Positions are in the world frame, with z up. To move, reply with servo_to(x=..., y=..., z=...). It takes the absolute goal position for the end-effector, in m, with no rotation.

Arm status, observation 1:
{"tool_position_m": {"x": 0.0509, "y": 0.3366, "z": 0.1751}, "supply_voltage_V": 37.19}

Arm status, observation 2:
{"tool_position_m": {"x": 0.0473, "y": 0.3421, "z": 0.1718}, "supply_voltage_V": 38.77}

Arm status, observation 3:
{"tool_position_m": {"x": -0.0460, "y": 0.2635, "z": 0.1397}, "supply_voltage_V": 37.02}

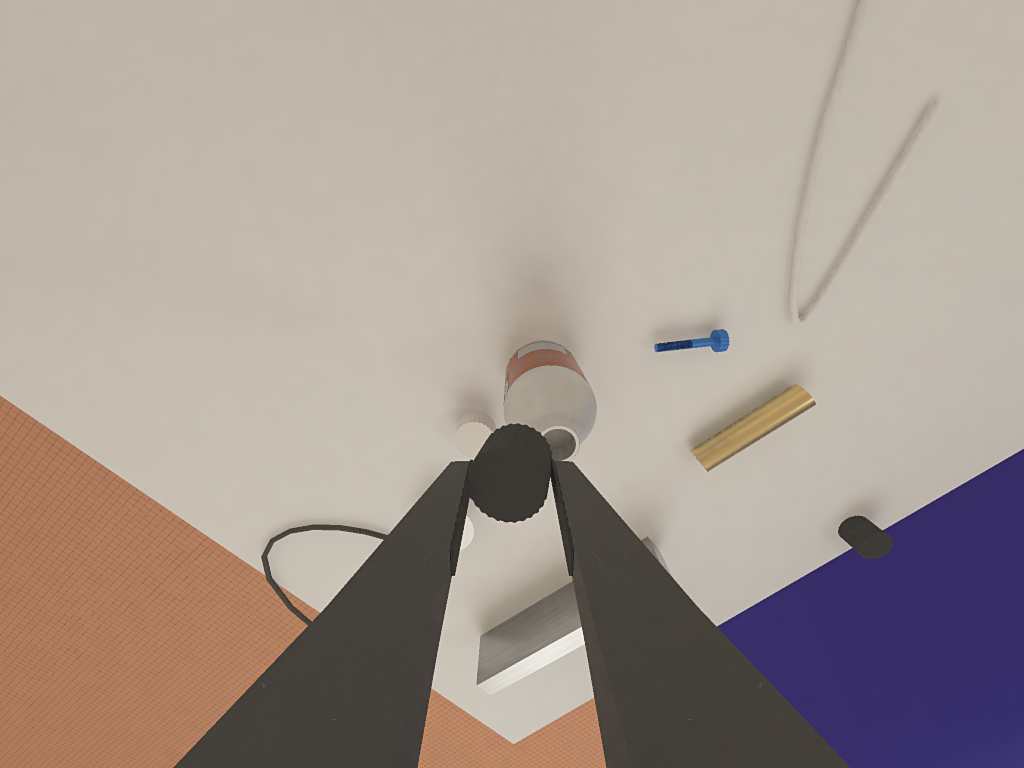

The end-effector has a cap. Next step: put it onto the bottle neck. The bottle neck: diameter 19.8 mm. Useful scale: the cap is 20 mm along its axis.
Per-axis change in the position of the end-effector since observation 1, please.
{"x": -0.0969, "y": -0.0731, "z": -0.0354}
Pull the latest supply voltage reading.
37.02 V
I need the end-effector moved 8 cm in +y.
servo_to(x=-0.0460, y=0.3435, z=0.1397)
